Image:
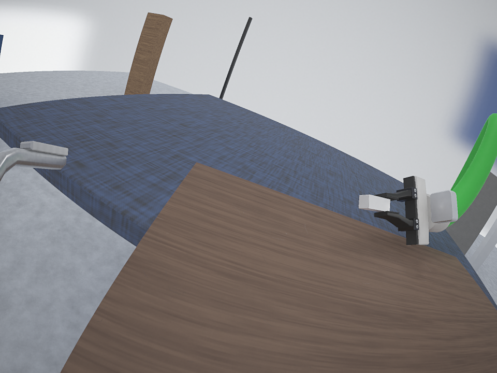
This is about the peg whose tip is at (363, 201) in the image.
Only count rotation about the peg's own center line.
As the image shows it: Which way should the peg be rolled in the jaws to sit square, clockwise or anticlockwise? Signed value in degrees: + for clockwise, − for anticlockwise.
-6
